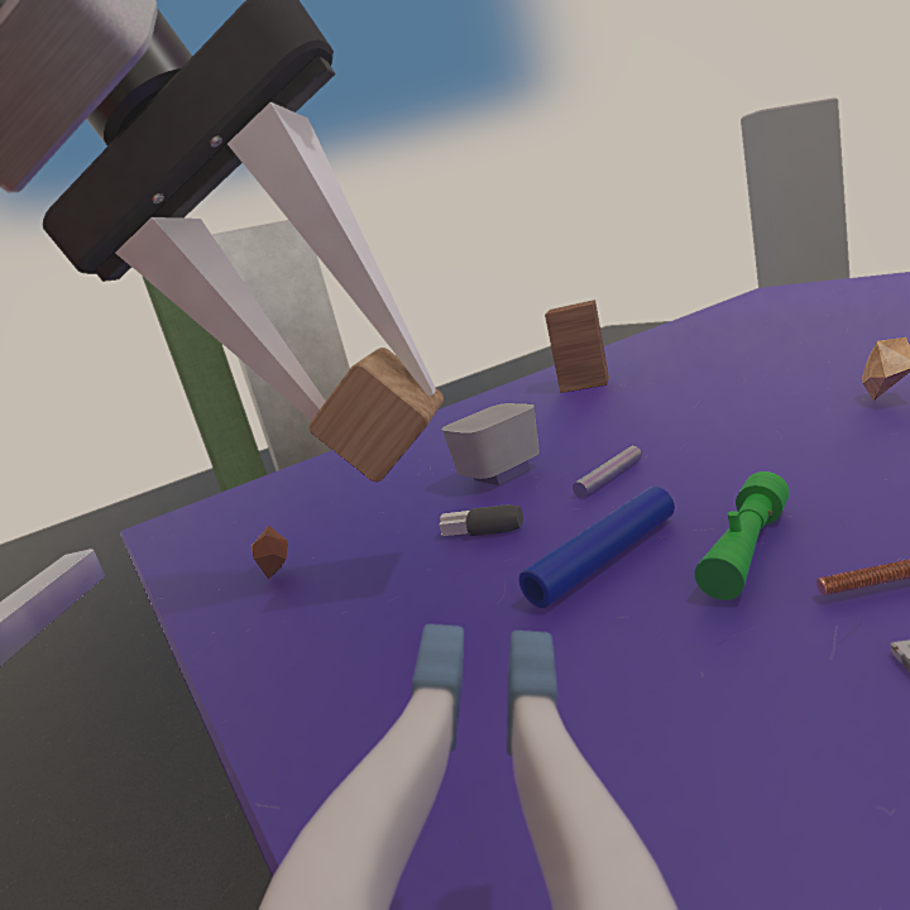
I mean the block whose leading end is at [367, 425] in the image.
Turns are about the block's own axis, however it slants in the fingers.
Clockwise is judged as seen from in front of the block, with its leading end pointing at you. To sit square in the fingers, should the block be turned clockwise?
yes

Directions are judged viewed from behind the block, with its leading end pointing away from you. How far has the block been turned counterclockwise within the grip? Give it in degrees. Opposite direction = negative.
-15
